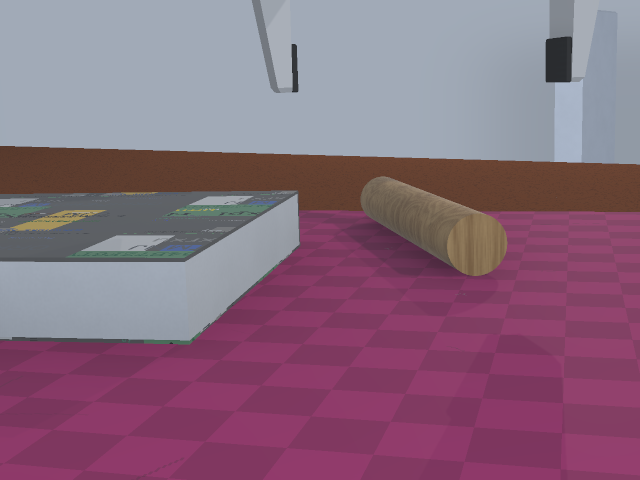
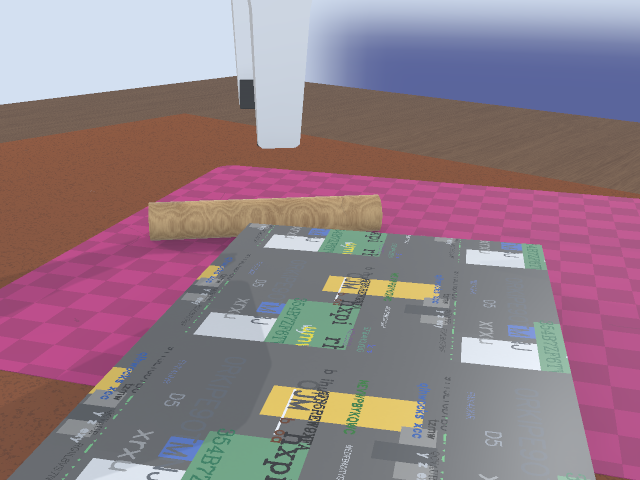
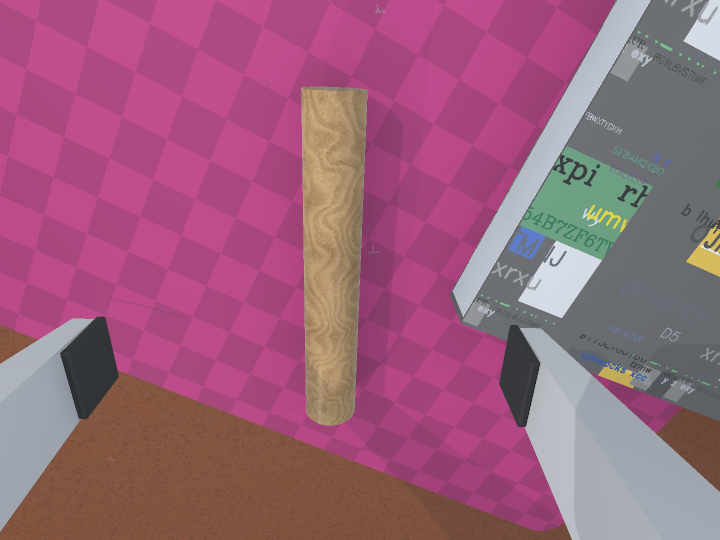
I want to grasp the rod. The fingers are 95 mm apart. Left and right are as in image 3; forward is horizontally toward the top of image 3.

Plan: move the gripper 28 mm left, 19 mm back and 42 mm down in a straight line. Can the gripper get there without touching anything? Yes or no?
Yes
